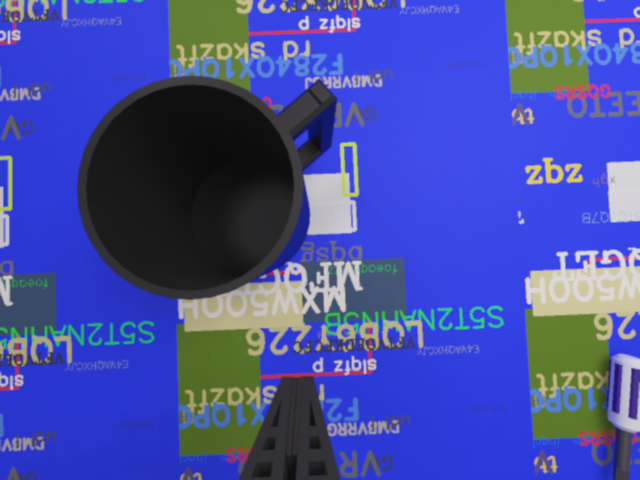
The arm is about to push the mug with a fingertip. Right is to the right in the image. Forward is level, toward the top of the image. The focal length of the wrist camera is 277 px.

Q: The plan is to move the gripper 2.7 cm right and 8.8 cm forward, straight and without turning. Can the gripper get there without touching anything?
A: Yes.

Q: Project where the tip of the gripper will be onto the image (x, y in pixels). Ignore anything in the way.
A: (359, 190)

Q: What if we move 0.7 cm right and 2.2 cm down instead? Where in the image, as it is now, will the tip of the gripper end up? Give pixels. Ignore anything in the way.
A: (314, 369)

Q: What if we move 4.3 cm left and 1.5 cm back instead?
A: (198, 427)
